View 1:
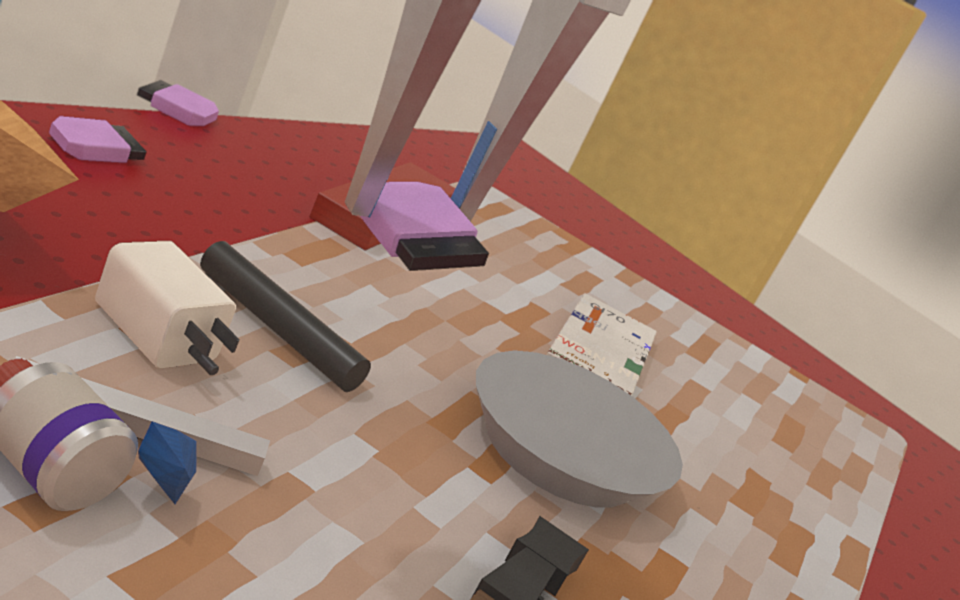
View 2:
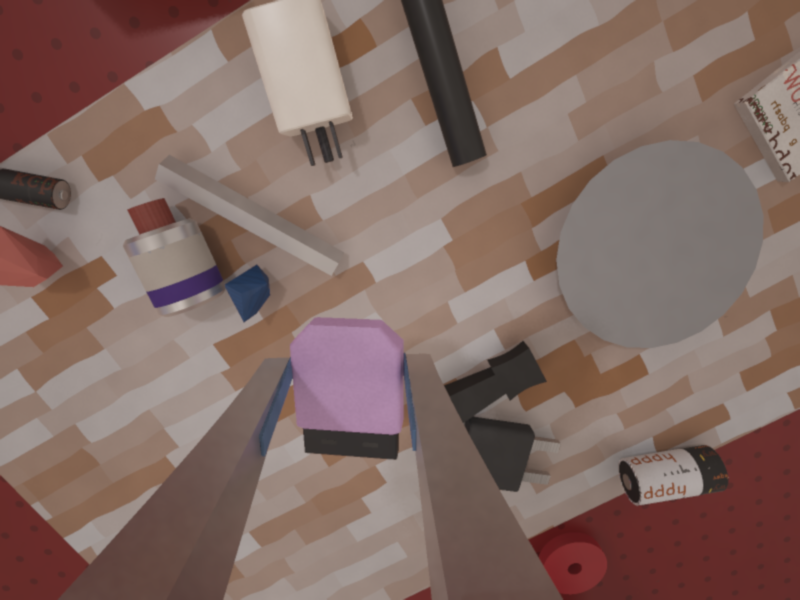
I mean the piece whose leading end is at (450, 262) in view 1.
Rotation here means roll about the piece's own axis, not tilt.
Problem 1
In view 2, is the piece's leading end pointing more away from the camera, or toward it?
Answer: Away
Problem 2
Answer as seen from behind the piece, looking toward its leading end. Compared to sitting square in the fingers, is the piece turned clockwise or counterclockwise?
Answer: Clockwise
